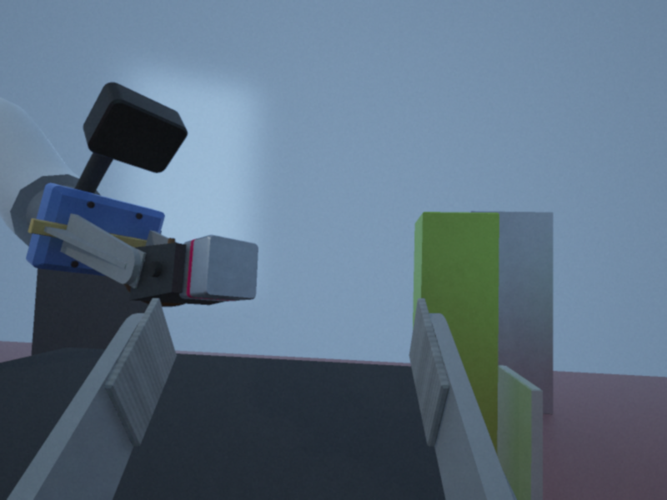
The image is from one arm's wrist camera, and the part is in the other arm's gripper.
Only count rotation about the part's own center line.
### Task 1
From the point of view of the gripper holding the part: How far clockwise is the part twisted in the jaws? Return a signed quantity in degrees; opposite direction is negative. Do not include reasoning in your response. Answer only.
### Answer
0
